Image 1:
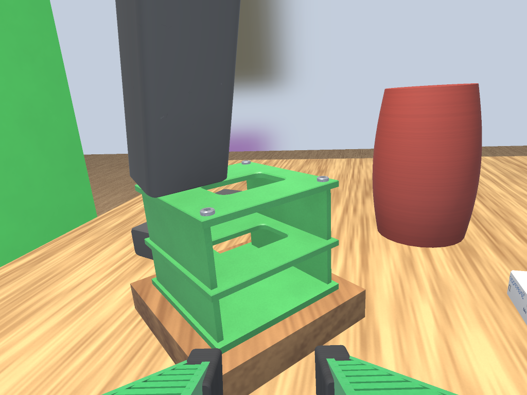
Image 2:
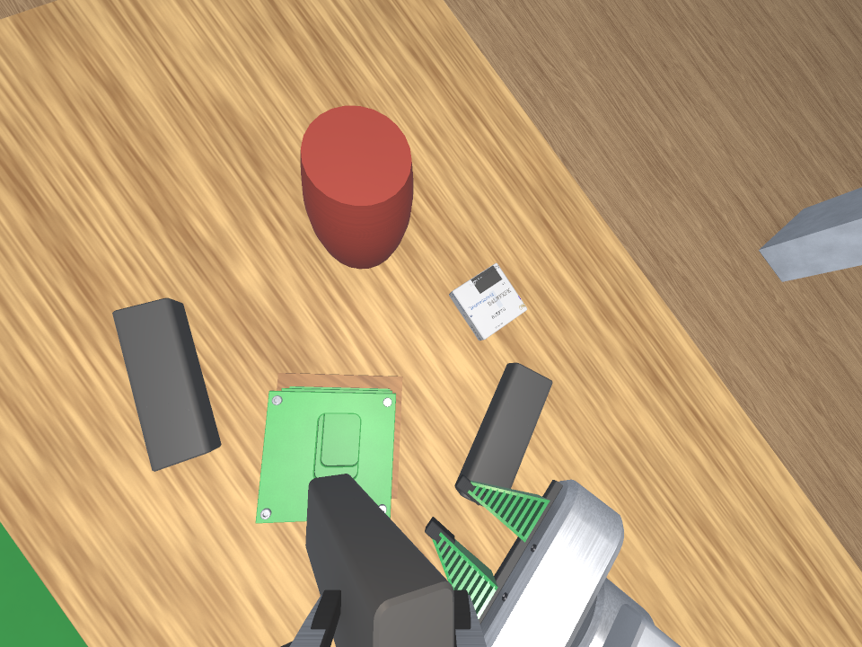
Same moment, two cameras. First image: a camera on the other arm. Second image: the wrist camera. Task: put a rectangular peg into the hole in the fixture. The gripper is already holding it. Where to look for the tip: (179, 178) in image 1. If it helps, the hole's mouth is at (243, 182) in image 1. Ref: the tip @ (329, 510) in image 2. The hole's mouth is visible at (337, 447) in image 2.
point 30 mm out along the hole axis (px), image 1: (238, 123)
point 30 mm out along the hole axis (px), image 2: (333, 459)
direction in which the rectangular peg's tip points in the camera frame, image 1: [-0.12, 0.85, 0.51]

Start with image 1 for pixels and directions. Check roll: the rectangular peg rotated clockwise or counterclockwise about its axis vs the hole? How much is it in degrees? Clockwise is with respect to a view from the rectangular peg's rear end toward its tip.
2° counterclockwise

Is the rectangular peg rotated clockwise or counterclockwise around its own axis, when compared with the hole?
counterclockwise
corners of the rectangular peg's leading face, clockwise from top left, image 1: (130, 175), (202, 161), (226, 180), (151, 199)
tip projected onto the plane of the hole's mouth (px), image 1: (182, 196)

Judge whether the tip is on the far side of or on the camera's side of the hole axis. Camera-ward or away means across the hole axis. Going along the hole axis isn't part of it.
camera's side

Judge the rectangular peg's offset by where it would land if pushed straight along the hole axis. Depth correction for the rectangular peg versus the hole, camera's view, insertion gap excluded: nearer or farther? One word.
farther
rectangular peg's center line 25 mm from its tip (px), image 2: (338, 528)
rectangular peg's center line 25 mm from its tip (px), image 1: (179, 126)
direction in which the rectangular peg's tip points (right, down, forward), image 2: [-0.46, 0.13, 0.88]

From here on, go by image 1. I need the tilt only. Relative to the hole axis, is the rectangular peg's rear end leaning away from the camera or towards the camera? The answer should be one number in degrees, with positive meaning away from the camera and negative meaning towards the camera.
-15

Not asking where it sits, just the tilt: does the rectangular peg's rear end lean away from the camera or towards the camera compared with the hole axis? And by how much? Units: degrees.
15° towards

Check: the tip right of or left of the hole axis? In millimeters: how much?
30 mm left

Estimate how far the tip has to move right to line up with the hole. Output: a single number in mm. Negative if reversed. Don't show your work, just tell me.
30
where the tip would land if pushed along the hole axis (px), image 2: (330, 504)
